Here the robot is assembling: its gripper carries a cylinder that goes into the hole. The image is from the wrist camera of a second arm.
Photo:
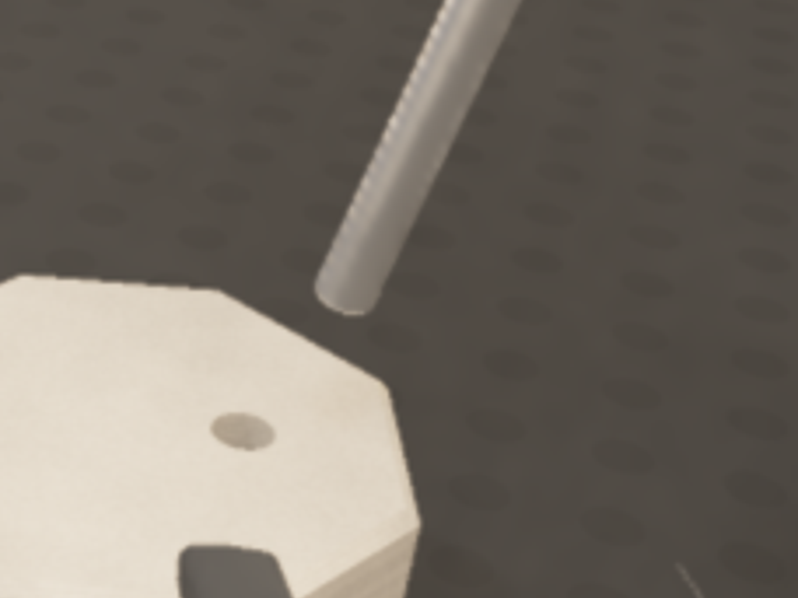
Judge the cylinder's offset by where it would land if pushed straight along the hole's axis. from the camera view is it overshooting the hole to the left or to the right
to the right
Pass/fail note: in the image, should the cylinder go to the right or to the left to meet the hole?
To the left
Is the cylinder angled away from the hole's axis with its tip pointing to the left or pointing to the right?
left
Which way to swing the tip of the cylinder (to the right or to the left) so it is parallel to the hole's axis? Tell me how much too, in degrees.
right, 13 degrees
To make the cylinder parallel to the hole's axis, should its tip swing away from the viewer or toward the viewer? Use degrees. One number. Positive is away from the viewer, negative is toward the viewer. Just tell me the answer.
4
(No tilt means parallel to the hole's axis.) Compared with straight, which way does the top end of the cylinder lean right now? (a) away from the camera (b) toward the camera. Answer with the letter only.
a
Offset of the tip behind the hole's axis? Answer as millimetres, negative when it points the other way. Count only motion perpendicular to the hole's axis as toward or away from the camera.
-6
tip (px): (341, 299)
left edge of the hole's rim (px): (210, 425)
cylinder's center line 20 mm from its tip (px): (416, 141)
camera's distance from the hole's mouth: 23.4 cm
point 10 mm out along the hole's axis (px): (254, 361)
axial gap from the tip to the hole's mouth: 24 mm
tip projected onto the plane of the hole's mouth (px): (309, 475)
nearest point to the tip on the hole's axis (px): (270, 259)
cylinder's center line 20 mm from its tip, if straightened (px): (372, 136)
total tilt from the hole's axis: 14 degrees
